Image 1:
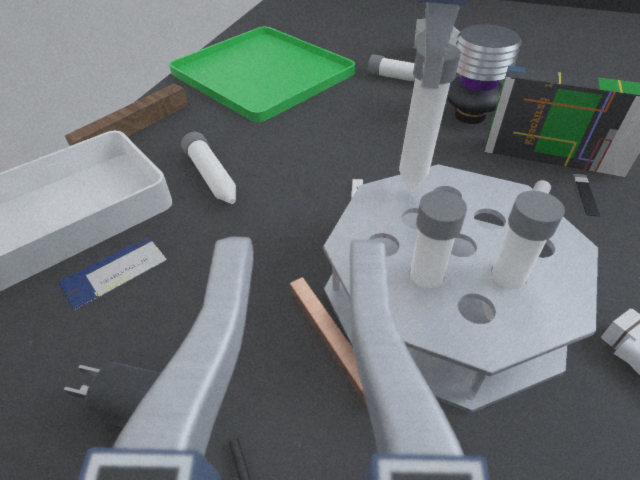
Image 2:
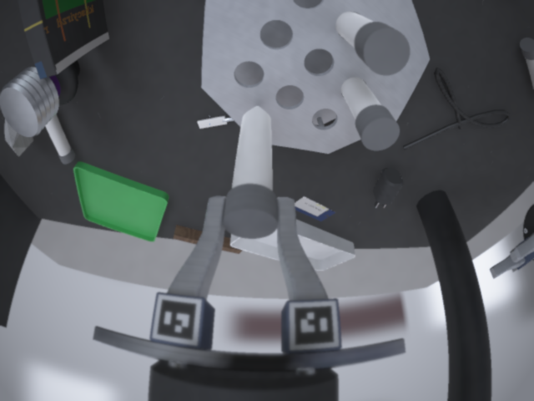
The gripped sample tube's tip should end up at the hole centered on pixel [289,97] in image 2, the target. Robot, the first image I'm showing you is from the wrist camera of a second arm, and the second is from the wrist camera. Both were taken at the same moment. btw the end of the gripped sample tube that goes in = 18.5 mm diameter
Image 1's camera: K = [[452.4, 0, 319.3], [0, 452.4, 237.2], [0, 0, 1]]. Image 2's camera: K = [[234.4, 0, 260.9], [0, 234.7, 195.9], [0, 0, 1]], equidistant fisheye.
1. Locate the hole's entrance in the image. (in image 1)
[416, 218]

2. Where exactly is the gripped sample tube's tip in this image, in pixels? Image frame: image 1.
[409, 190]

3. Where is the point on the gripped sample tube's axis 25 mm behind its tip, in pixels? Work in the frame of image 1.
[416, 159]

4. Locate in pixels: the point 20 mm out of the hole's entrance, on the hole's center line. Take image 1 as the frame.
[421, 194]

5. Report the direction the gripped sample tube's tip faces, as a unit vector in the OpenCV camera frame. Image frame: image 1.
[-0.02, 0.69, 0.72]

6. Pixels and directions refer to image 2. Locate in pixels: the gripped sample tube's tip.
[257, 108]

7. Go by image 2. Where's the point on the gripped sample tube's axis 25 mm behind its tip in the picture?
[256, 128]

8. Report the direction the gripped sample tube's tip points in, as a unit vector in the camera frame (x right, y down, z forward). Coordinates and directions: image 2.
[0.02, -0.77, 0.64]

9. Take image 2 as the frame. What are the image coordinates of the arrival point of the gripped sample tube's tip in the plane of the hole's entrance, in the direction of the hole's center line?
[257, 106]

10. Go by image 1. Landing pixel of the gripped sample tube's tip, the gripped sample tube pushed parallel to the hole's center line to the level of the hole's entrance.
[409, 194]

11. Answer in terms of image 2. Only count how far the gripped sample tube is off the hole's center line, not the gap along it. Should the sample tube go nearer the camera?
Yes

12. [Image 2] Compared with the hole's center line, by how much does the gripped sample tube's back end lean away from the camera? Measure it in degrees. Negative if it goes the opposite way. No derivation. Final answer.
-2

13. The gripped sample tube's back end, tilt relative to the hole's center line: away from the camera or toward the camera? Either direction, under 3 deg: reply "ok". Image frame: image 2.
ok
